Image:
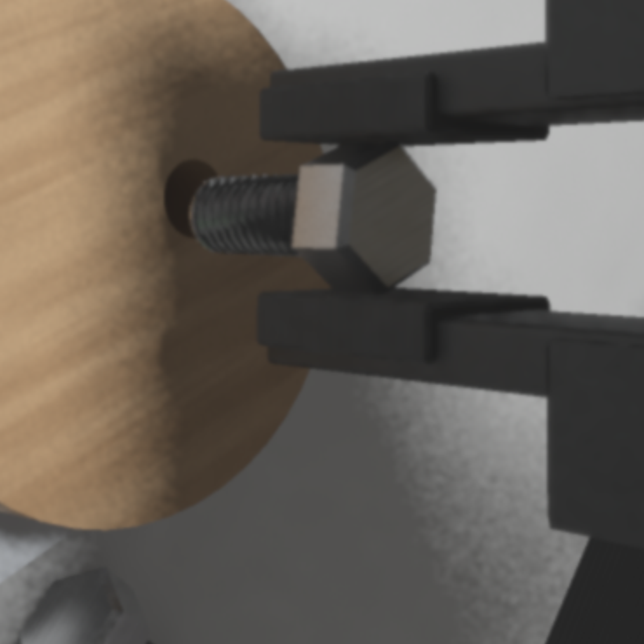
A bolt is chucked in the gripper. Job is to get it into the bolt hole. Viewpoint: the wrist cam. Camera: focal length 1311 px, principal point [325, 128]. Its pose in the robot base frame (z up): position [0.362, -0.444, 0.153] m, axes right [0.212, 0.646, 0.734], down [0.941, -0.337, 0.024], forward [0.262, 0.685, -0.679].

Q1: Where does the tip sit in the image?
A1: [218, 214]

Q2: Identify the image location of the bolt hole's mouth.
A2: [194, 198]

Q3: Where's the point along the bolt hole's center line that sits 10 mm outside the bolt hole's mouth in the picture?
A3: [245, 195]

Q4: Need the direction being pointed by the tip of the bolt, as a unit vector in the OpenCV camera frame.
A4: [-0.71, 0.04, 0.70]

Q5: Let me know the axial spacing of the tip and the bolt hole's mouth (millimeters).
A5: 7.1 mm

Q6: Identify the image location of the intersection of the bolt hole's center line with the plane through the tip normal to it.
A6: [230, 196]

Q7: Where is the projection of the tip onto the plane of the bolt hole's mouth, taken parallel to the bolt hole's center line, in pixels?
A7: [182, 216]

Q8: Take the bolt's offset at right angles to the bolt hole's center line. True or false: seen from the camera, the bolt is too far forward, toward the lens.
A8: True

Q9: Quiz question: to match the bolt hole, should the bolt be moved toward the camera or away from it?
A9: Away from it

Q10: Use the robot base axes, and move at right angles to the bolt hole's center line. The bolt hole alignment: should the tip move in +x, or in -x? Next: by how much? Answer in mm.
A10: -x, 1.4 mm

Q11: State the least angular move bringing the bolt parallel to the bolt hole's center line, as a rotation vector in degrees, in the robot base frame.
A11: [-1, -2, 0]

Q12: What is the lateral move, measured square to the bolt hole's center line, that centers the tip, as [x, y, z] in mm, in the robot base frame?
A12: [-1.4, 2.8, -0.2]

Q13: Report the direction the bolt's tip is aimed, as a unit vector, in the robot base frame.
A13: [0.07, 0.01, -1.00]
